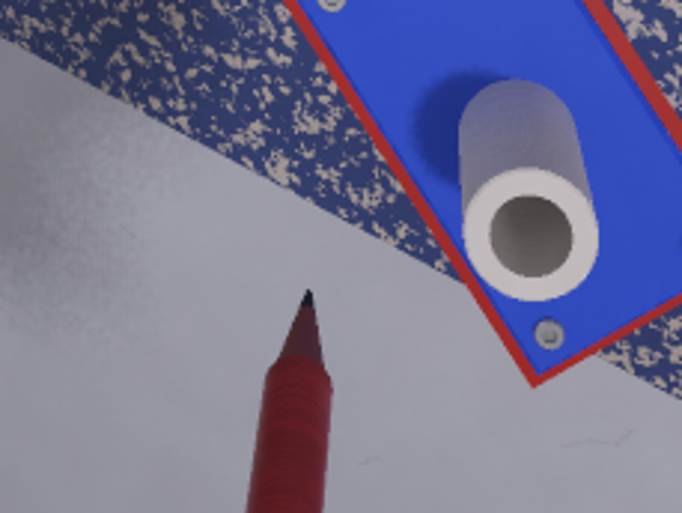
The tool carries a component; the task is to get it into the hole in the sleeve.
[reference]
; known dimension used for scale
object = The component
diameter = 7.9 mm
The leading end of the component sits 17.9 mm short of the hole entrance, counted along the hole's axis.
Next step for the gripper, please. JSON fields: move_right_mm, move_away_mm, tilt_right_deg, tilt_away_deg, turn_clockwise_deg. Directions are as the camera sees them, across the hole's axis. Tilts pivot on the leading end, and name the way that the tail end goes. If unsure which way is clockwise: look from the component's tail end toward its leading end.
{"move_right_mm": 28.6, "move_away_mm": 0.1, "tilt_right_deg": 0, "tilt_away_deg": -5, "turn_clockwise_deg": 0}
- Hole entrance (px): (530, 236)
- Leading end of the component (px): (308, 292)
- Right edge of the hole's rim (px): (573, 238)
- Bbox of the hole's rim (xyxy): [489, 195, 573, 277]
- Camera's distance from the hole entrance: 24.0 cm
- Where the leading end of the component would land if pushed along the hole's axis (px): (318, 224)
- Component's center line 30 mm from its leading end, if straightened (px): (288, 439)
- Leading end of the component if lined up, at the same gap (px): (540, 307)
